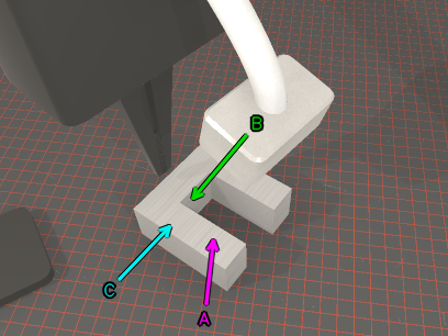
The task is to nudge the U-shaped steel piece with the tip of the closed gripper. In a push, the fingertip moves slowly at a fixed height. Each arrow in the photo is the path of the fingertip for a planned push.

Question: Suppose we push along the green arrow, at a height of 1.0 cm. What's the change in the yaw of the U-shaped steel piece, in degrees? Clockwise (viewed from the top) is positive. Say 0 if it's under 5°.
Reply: -25
